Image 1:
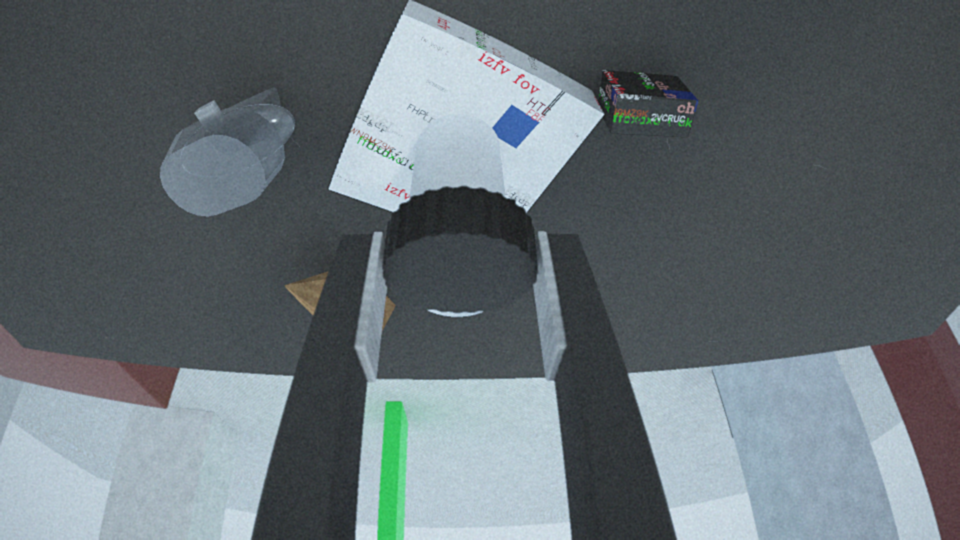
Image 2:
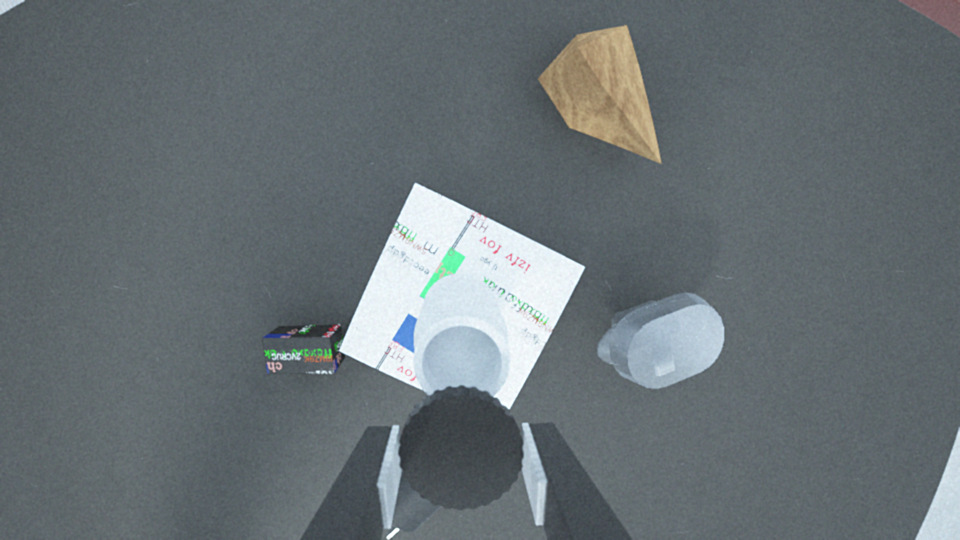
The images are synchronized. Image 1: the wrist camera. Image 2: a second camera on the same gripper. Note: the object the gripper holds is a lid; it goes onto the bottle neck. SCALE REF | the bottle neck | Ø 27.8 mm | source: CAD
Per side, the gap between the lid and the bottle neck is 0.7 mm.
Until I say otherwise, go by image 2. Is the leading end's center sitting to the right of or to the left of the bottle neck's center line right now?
Left
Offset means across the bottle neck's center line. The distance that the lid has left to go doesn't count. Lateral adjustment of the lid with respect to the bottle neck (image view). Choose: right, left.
Right
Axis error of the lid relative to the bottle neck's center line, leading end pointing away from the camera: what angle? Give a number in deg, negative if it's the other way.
+10
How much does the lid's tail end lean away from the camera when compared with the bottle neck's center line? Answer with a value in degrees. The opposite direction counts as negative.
-10
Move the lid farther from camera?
No
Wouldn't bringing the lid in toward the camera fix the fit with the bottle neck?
Yes
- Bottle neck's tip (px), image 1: [457, 287]
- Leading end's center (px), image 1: [460, 234]
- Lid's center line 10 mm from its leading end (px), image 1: [460, 271]
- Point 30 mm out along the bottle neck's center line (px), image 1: [457, 385]
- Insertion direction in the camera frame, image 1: [-0.03, -0.74, 0.67]
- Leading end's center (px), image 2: [460, 441]
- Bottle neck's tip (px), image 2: [462, 364]
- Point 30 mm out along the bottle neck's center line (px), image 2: [463, 409]
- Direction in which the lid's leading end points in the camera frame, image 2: [-0.06, 0.04, 1.00]
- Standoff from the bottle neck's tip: 3 mm
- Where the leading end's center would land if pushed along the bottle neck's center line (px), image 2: [460, 435]
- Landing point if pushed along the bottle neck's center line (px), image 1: [460, 225]
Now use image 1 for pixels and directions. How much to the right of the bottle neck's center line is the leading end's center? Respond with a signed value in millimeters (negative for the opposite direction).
+1
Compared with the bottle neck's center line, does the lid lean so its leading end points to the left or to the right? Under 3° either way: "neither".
neither
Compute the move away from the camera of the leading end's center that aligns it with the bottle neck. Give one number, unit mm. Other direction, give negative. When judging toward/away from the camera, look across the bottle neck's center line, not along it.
+23
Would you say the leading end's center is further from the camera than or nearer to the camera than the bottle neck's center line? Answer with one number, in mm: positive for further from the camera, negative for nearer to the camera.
-23
